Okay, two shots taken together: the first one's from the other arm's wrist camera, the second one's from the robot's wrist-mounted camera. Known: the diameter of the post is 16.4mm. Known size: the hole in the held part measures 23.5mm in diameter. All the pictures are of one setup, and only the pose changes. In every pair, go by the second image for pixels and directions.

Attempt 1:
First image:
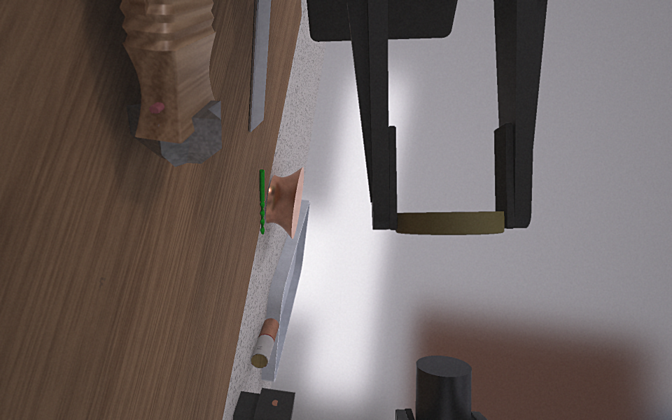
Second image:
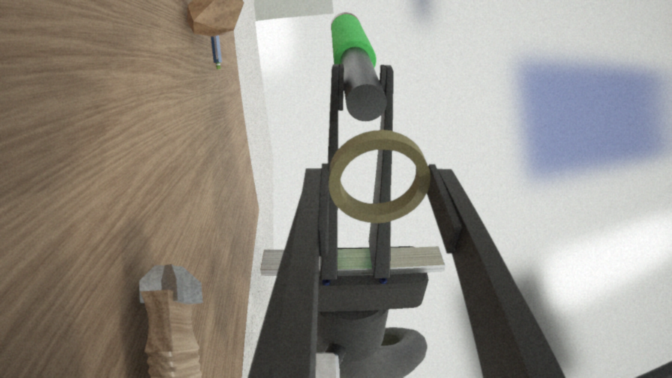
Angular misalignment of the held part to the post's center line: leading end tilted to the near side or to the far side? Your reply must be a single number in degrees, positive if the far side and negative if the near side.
+2
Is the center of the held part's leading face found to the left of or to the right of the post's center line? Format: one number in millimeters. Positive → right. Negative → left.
-1.7
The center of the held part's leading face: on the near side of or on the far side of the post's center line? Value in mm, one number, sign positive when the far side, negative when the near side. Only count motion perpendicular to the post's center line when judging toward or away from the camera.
+5.3
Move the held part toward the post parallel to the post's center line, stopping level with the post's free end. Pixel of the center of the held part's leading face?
(365, 115)
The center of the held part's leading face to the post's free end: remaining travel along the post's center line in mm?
41.1 mm

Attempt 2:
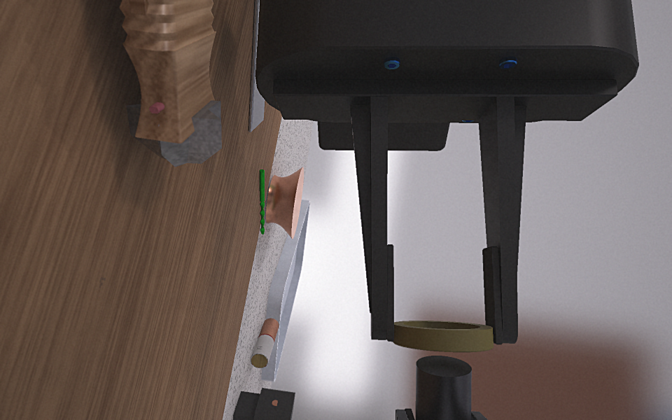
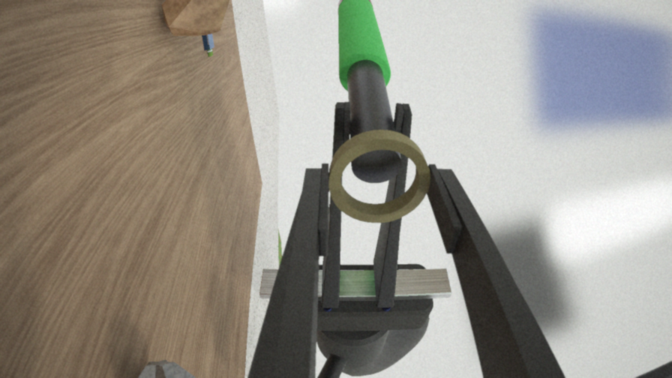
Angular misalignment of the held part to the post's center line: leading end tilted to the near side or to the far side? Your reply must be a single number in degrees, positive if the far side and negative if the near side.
+11
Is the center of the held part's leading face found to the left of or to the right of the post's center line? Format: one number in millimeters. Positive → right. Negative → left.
+0.2
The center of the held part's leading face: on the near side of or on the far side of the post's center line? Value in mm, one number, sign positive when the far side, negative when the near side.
-2.2
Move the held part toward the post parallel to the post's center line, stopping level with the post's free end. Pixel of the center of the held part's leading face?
(376, 160)
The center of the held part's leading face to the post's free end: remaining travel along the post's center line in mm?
5.7 mm

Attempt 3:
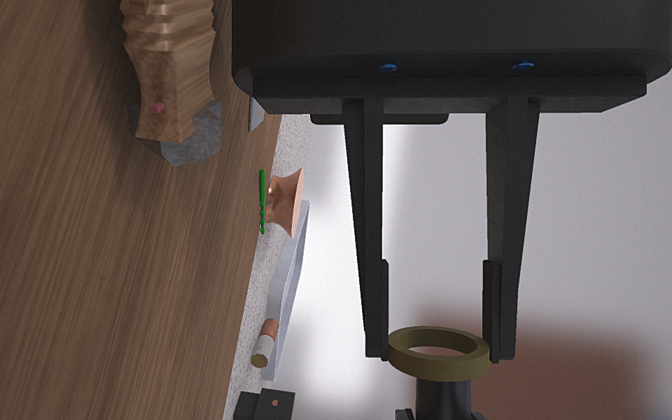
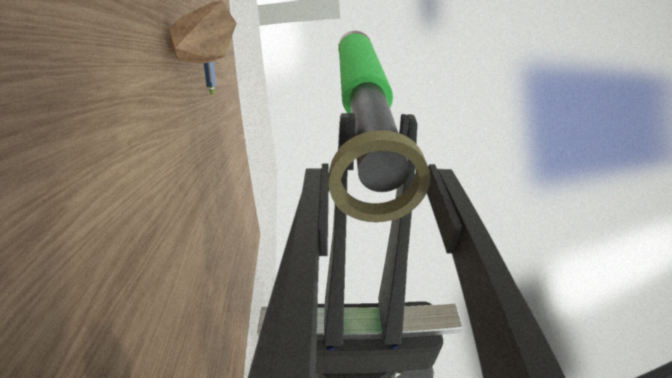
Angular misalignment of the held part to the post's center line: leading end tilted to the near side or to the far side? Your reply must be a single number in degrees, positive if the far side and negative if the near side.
-1
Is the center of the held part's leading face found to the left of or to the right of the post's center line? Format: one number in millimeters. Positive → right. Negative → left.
-1.9
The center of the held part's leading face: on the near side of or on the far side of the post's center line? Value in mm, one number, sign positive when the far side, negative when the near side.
-0.7
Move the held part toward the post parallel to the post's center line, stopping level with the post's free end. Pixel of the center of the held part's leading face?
(377, 170)
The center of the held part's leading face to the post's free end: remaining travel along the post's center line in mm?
1.5 mm

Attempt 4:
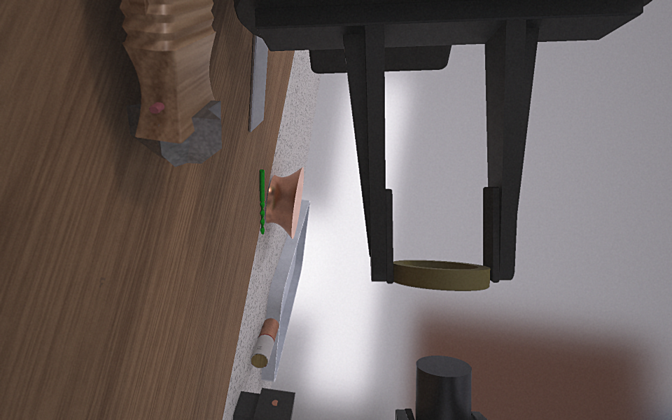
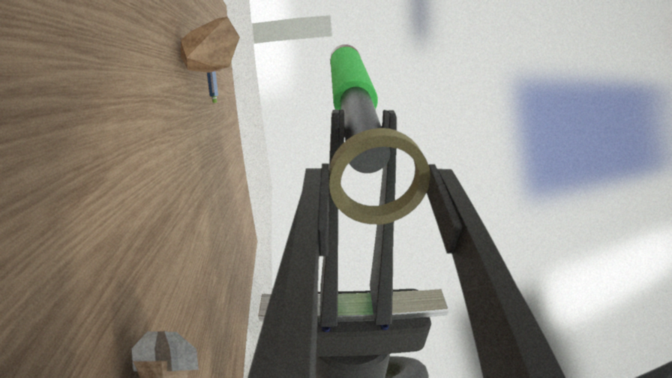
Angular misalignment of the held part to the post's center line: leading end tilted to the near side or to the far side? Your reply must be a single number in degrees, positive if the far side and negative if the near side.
+2
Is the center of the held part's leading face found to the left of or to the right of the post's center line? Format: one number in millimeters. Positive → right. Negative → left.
+1.5
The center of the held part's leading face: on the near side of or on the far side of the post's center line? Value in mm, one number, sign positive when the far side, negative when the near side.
-6.2
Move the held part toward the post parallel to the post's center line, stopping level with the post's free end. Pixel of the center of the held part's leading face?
(369, 139)
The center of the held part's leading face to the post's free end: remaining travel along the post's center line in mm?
24.0 mm

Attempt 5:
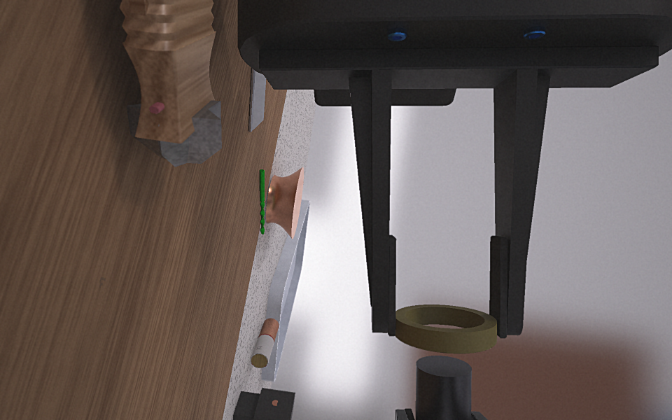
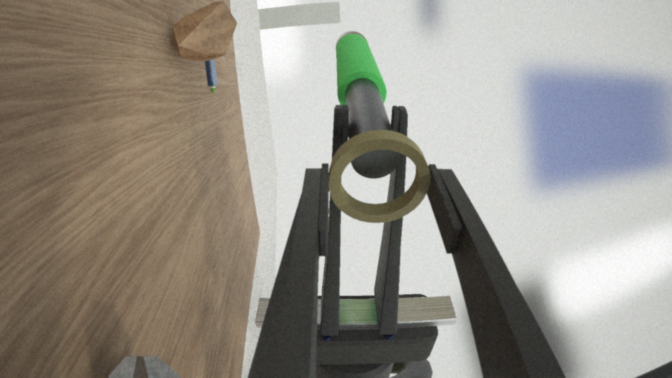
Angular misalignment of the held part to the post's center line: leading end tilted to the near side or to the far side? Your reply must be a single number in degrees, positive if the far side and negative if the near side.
0
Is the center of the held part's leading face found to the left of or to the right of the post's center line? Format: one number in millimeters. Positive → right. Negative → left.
0.0
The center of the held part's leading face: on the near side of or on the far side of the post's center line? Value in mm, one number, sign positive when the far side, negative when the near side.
0.0
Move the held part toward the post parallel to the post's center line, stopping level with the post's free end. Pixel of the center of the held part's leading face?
(375, 158)
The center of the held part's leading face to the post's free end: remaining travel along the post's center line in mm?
9.1 mm

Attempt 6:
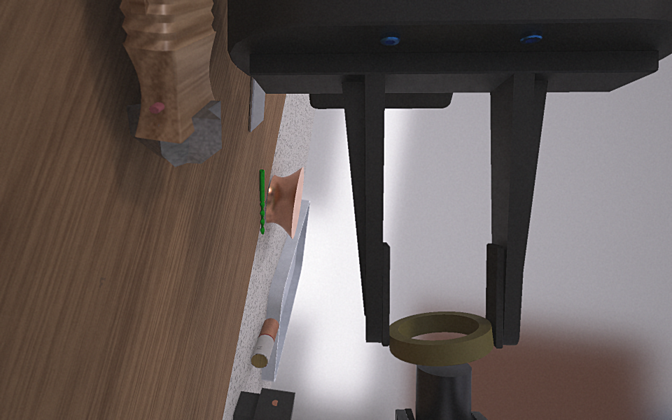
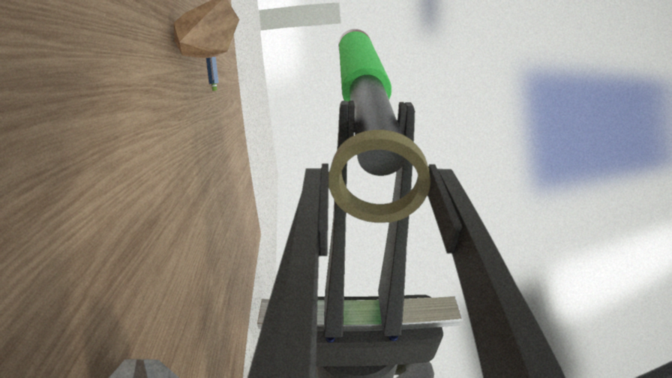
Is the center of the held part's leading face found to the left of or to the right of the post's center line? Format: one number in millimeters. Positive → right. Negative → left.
-2.2
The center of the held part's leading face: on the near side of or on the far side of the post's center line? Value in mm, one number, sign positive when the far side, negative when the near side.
+2.1
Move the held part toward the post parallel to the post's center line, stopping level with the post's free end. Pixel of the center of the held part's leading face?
(377, 161)
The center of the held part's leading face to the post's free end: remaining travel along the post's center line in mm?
7.0 mm
